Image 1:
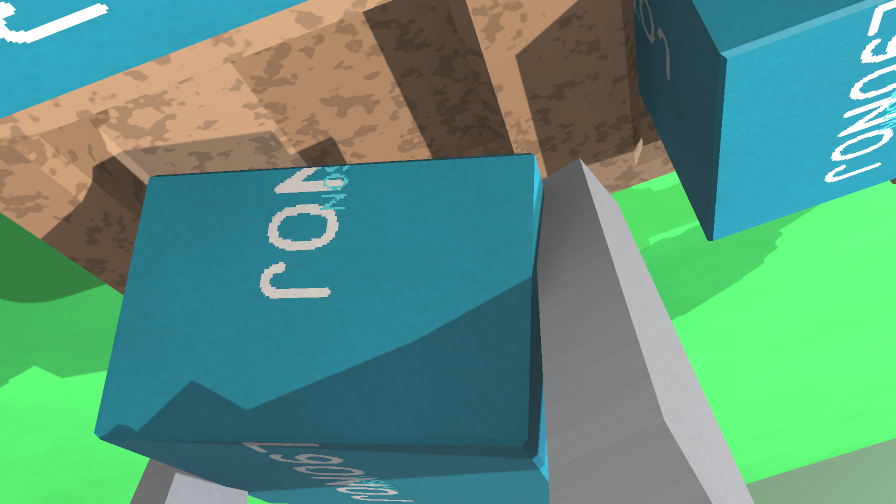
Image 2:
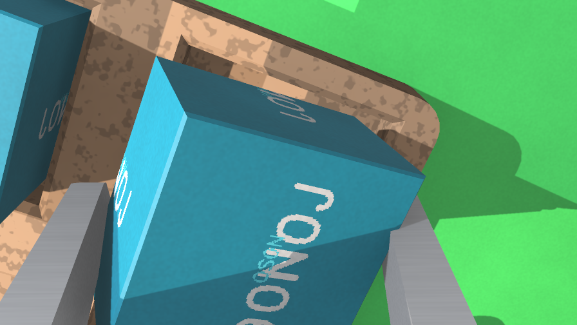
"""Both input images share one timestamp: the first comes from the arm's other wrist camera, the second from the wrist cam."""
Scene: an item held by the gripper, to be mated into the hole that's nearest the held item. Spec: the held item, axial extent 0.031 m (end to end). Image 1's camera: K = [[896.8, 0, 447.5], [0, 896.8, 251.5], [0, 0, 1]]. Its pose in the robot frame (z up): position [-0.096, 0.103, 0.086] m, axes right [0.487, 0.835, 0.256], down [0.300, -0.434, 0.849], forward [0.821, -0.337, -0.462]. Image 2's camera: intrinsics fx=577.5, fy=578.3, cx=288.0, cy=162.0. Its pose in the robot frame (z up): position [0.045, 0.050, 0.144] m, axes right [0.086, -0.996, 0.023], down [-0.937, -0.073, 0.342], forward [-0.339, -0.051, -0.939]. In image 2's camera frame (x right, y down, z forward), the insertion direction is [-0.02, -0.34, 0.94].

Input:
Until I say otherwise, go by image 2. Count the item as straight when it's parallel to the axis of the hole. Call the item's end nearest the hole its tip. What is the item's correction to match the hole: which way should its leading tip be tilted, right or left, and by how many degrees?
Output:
Right, 19 degrees
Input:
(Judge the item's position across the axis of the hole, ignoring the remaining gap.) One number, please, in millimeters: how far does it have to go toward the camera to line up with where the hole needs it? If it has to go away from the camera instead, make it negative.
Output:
-3.9 mm
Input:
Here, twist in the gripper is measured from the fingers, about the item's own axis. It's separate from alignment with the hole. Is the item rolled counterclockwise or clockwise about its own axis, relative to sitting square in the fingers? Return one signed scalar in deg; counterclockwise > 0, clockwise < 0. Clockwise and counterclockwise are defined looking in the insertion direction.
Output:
-23
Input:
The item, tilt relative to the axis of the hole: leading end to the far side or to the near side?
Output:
Near side
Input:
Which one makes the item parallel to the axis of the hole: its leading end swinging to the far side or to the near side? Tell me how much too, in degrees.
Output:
Far side, 3 degrees
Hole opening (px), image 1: [315, 179]
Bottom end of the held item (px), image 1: [389, 244]
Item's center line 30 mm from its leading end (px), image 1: [368, 473]
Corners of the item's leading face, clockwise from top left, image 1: [156, 175], [530, 152], [571, 298], [296, 305]
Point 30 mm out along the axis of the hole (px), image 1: [362, 379]
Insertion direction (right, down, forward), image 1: [-0.26, -0.85, 0.46]
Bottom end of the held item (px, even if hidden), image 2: [225, 184]
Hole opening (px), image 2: [254, 183]
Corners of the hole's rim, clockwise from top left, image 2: [187, 46], [394, 125], [312, 299], [123, 237]
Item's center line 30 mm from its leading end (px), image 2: [267, 263]
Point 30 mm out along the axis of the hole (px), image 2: [249, 243]
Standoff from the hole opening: 12.2 mm
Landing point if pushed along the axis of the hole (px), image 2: [229, 164]
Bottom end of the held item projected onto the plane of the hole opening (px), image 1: [369, 170]
